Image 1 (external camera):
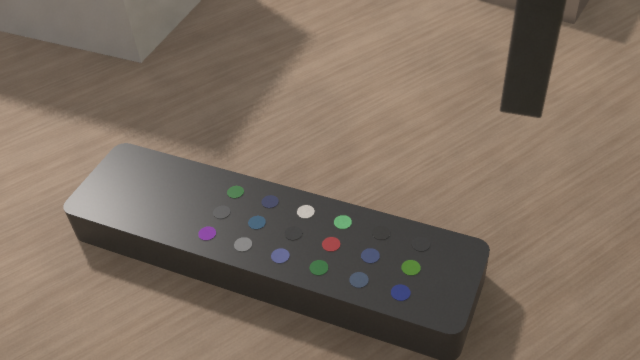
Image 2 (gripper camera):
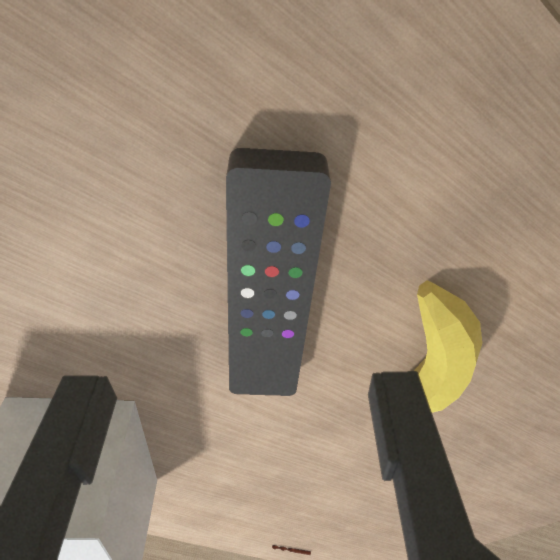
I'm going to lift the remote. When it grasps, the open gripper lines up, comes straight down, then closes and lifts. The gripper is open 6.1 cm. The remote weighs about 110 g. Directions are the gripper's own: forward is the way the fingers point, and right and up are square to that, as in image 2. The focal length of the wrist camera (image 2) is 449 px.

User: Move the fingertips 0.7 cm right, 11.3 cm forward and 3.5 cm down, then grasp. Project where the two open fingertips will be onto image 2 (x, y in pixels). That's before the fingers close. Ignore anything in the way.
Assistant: (209, 223) and (338, 221)

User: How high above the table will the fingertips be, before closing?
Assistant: 1.3 cm

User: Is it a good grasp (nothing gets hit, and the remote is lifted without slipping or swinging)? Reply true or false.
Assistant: true

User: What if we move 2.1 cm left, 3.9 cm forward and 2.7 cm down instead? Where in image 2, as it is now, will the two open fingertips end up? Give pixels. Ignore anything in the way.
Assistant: (102, 336) and (280, 333)

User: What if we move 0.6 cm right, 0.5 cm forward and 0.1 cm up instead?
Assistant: (141, 366) and (391, 363)
